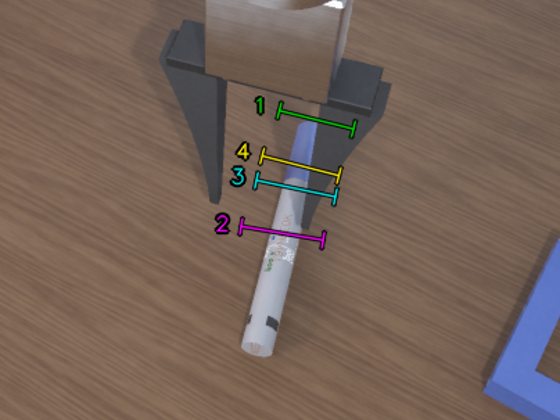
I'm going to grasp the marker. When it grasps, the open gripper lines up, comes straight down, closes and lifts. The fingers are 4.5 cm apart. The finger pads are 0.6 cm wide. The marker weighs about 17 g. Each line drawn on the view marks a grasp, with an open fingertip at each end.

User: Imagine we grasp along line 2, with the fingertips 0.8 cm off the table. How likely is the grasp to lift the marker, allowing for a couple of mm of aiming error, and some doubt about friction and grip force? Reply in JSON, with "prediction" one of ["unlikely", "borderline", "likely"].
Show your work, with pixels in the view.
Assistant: Open fingertips: (241, 226) and (323, 240)
Way in: clear.
The fingers overlap it by 0.9 cm from their tips.
Width at the pads: 1.5 cm
Once gripped, the pads press on it head-on.
Weight: about 17 g
Center of mass: (286, 231), 0.1 cm horizontally from the middle of where it's gripped
The pads can hold that.
Answer: {"prediction": "likely"}
